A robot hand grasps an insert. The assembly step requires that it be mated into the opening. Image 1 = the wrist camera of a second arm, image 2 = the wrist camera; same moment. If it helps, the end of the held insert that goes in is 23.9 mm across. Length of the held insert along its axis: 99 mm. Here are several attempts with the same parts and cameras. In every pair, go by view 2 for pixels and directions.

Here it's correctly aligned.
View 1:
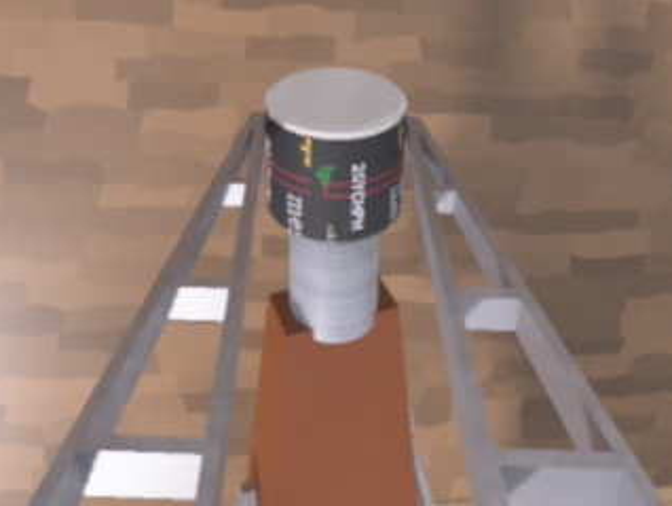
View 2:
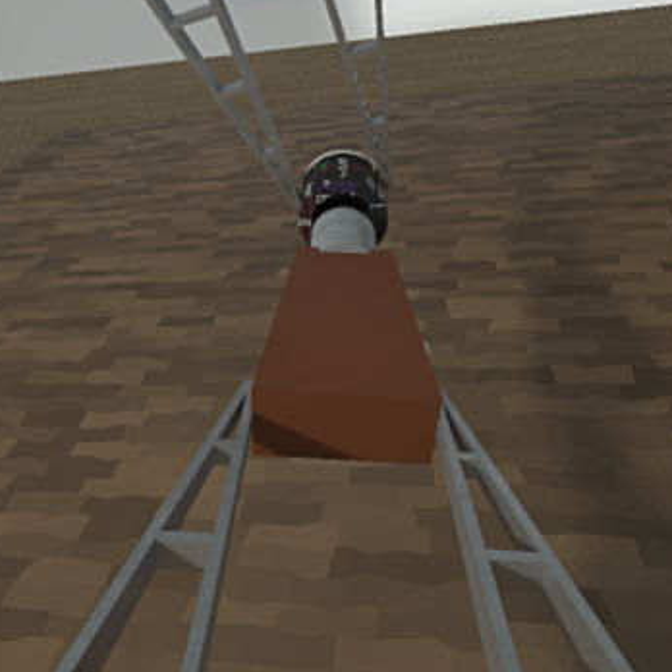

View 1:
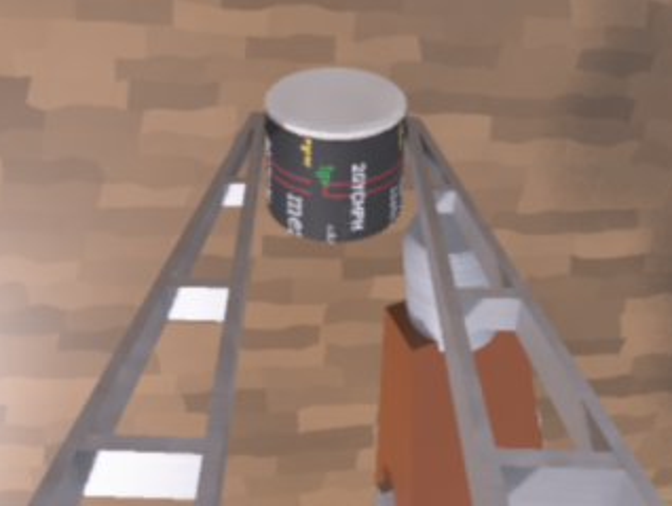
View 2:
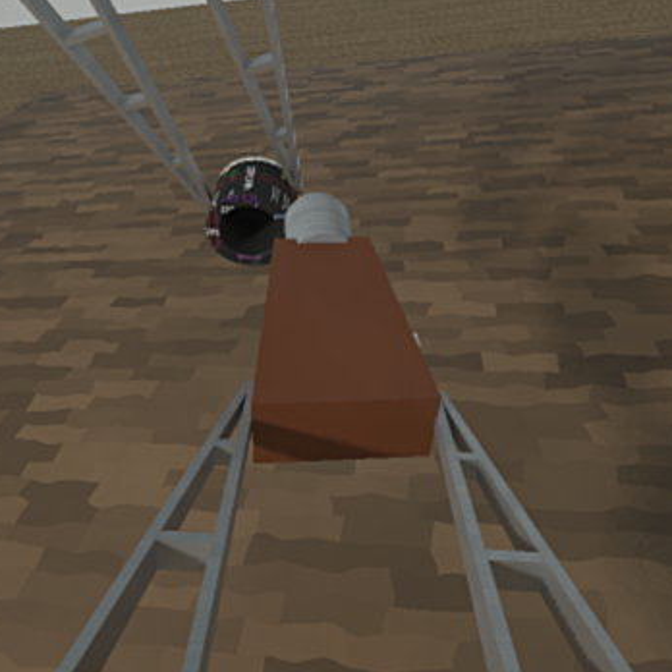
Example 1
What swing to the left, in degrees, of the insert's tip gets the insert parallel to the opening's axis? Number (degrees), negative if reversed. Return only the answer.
-6
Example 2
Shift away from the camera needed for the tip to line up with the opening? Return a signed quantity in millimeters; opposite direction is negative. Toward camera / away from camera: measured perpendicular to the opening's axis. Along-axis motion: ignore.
17
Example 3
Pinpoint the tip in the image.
(315, 214)
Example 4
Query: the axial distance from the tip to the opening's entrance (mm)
5 mm

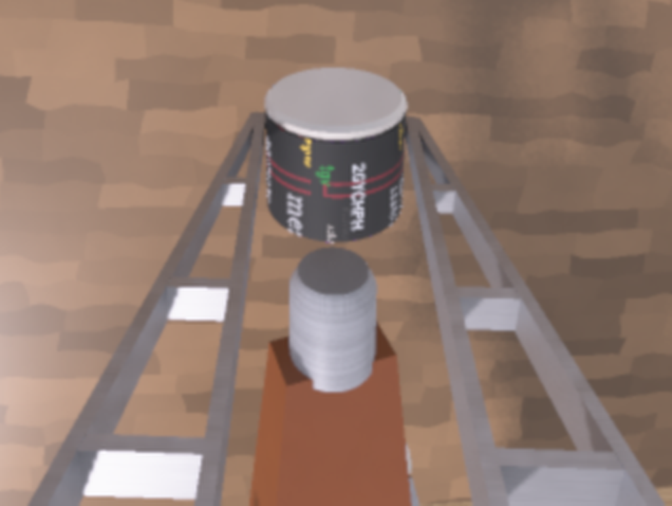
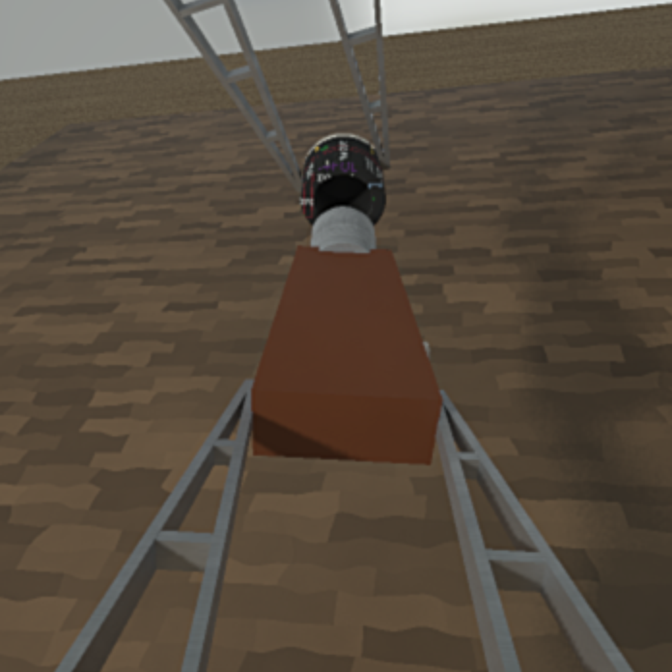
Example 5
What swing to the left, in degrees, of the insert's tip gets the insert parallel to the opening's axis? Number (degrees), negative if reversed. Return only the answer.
0
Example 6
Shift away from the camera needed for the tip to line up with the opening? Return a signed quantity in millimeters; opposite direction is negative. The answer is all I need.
0
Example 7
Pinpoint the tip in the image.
(343, 229)
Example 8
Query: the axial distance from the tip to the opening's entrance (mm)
22 mm

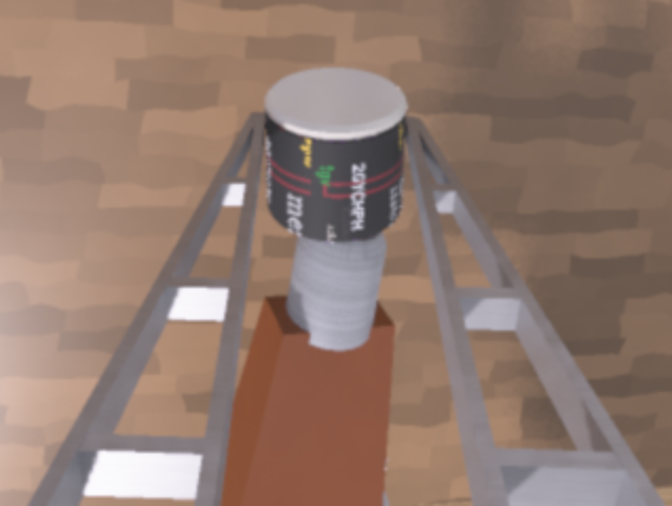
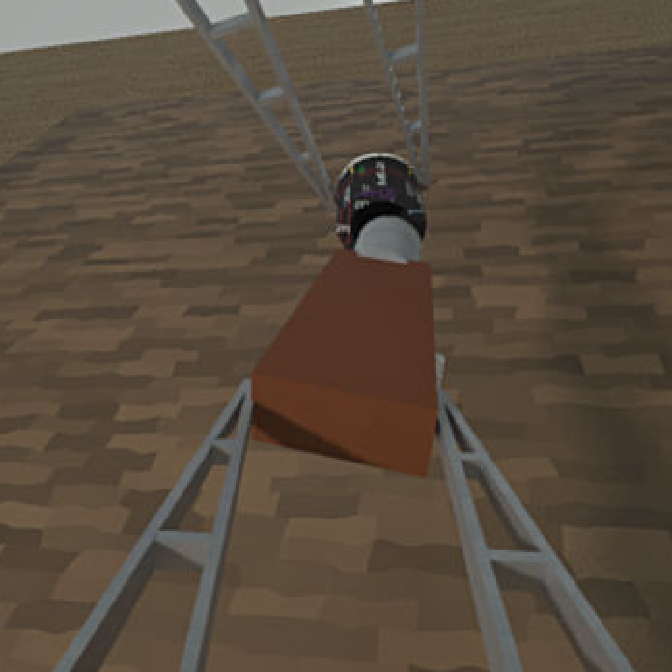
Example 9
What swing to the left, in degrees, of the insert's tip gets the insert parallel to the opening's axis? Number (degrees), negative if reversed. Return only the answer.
11
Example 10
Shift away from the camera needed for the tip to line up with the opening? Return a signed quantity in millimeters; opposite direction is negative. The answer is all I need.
-1
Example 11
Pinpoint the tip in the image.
(391, 239)
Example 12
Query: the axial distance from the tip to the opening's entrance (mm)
8 mm

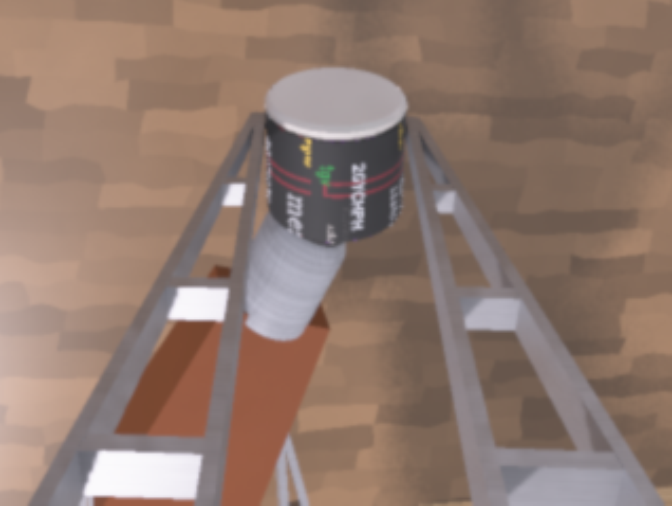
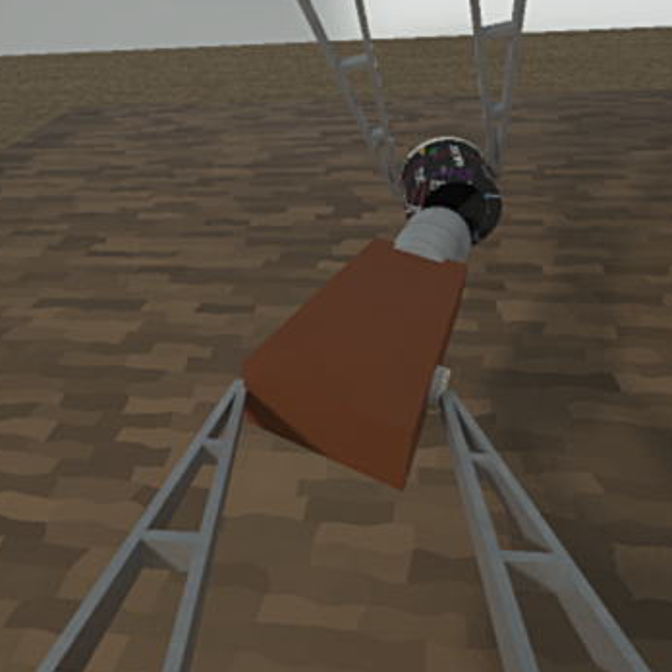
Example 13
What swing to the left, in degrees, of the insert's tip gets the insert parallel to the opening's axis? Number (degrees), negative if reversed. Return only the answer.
25
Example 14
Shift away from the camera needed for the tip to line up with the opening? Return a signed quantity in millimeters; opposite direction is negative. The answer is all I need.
-2
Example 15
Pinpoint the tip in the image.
(442, 230)
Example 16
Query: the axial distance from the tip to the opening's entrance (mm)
8 mm
